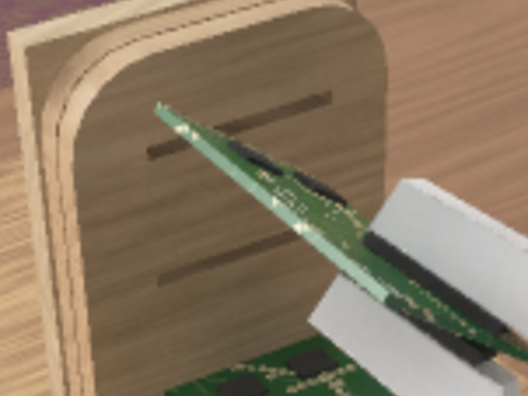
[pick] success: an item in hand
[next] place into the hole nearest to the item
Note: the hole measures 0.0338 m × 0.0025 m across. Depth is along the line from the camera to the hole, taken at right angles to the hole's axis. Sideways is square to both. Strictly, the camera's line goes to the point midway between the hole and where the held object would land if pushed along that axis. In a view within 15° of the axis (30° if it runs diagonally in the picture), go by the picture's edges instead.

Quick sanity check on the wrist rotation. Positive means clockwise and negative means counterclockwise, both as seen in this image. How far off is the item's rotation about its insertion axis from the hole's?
38°
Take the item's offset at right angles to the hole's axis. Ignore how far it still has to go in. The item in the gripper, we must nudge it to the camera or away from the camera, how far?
Away from the camera, 5 mm.
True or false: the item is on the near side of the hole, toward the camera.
True
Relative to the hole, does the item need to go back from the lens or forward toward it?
Back from the lens, 5 mm.
